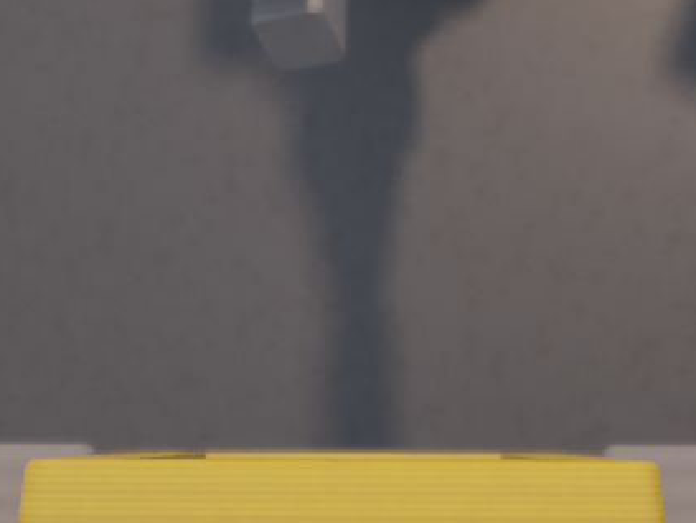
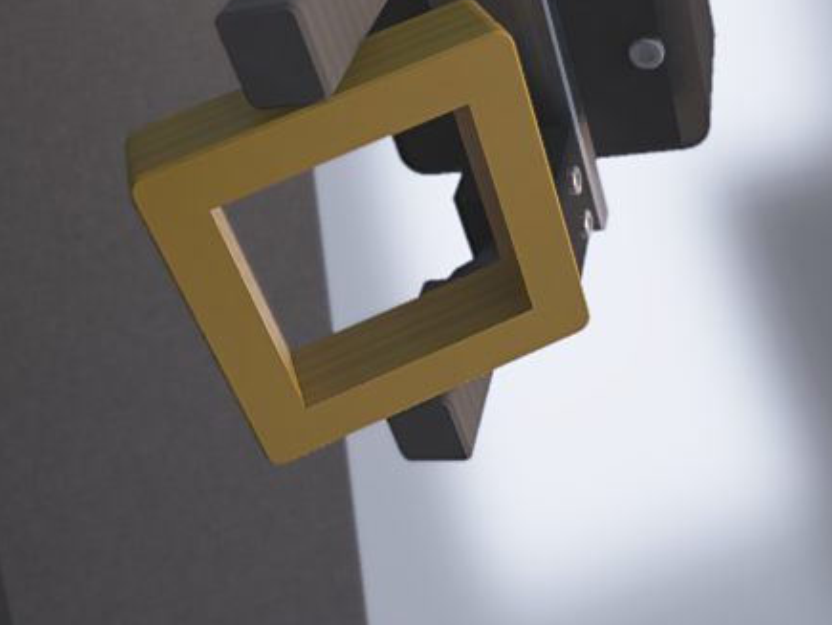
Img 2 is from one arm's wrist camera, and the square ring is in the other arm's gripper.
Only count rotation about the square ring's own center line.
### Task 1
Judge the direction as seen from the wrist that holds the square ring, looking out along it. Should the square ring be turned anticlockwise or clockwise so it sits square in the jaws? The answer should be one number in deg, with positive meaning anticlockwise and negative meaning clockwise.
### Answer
0

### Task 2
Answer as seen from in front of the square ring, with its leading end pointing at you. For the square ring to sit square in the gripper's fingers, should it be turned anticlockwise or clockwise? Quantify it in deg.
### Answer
0 deg
